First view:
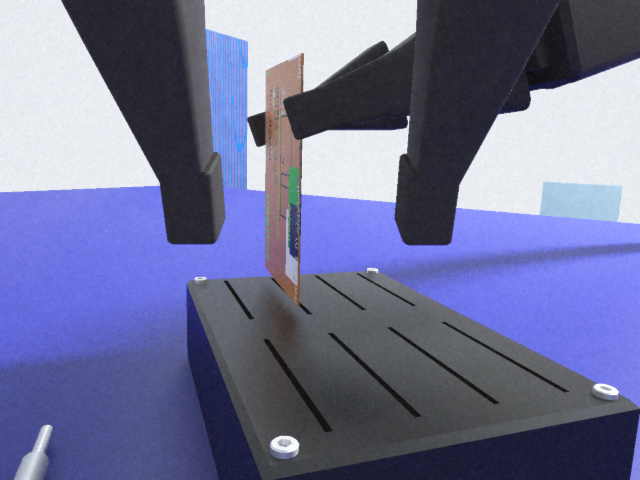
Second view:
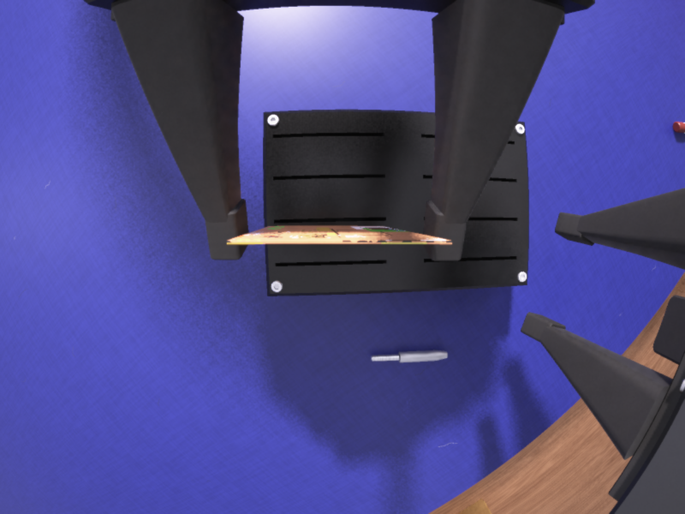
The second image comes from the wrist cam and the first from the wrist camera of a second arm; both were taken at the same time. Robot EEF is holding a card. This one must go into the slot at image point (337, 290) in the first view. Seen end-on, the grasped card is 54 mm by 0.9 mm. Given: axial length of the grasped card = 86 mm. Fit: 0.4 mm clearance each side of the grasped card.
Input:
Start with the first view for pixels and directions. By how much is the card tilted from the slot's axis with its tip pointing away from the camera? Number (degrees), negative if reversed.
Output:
2
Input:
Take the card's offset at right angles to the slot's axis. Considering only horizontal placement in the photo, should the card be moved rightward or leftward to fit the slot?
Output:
It should be moved rightward.
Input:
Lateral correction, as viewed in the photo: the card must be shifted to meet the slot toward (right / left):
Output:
Right
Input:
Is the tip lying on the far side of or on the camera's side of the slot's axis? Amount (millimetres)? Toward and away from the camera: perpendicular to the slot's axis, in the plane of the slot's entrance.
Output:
camera's side, 6.2 mm
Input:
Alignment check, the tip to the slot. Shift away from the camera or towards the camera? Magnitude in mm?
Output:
away, 6.2 mm
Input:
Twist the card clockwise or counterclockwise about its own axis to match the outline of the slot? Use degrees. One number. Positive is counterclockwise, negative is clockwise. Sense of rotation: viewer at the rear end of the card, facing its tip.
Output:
2
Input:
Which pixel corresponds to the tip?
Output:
(280, 284)
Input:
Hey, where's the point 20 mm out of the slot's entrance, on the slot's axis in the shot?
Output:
(339, 243)
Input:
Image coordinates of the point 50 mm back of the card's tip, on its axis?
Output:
(281, 160)
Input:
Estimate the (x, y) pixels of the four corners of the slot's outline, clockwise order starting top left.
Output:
(314, 275), (317, 275), (366, 309), (361, 309)
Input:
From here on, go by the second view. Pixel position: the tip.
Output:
(326, 226)
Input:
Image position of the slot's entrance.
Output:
(329, 176)
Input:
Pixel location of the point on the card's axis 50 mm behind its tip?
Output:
(332, 232)
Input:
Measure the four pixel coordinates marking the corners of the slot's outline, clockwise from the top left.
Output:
(274, 176), (383, 174), (384, 177), (274, 180)
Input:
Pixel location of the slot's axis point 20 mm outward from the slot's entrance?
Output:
(329, 170)
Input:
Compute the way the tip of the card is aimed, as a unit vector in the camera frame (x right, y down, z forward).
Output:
[-0.09, -0.13, 0.99]
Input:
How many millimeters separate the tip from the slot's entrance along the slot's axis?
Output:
3.5 mm
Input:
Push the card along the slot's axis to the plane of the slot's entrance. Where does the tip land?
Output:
(326, 226)
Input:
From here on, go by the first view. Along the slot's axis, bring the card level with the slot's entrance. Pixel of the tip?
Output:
(280, 293)
